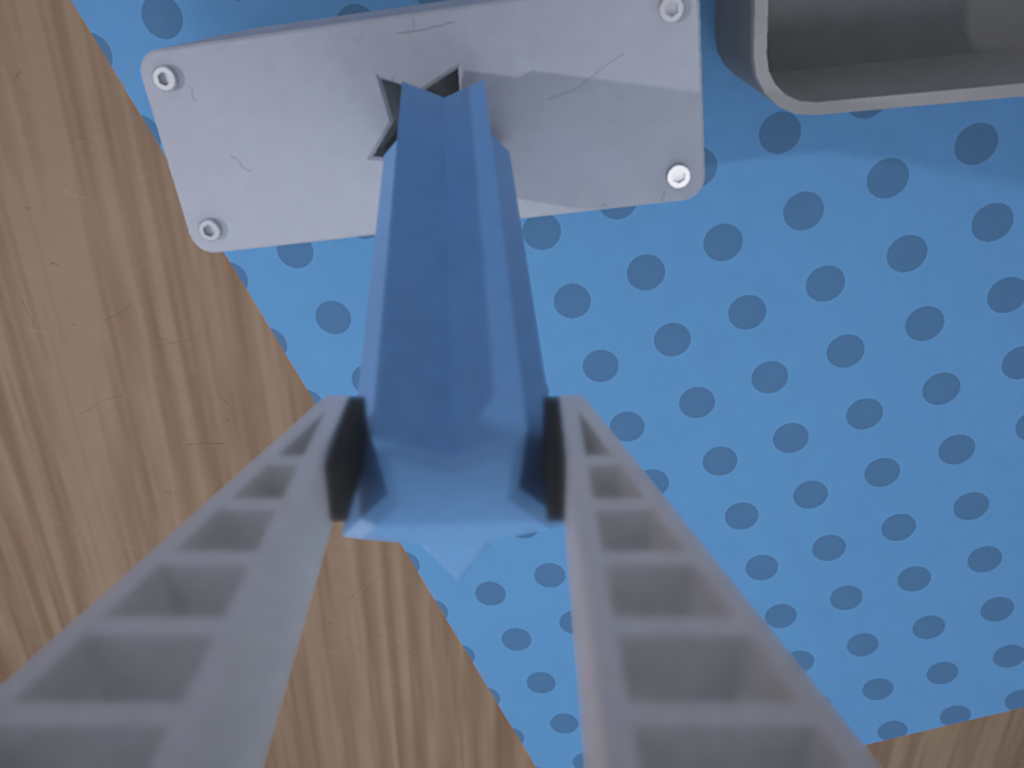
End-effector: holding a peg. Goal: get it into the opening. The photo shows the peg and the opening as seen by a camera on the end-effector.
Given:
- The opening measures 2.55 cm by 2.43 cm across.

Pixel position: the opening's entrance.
(428, 129)
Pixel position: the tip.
(446, 131)
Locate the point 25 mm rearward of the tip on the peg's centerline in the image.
(447, 189)
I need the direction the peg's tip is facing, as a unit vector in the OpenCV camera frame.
[-0.07, -0.63, 0.77]
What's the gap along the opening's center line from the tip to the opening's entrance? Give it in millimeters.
Hard to tell from nearly end-on: probably 0 to 15 mm. A look from the side would help.
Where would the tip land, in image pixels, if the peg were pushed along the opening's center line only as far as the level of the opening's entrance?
(449, 126)
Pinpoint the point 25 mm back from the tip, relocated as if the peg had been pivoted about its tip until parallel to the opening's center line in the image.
(426, 158)
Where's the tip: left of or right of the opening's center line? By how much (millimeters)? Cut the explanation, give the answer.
4.4 mm right
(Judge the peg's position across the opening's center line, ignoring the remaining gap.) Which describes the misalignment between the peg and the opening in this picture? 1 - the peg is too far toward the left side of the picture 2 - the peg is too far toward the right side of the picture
2
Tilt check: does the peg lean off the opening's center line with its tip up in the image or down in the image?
Up
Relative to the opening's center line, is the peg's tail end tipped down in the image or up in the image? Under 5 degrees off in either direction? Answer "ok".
Down
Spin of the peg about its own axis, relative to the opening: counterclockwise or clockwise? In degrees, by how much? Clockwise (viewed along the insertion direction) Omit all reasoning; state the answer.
7 degrees clockwise
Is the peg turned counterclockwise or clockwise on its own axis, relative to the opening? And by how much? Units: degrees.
7 degrees clockwise
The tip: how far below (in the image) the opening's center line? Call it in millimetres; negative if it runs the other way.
-0.5
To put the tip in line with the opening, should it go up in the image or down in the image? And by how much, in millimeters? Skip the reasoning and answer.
0.5 mm down
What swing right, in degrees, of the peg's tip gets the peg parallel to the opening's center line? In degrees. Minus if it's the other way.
7
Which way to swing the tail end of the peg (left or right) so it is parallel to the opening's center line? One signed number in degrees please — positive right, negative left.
-7
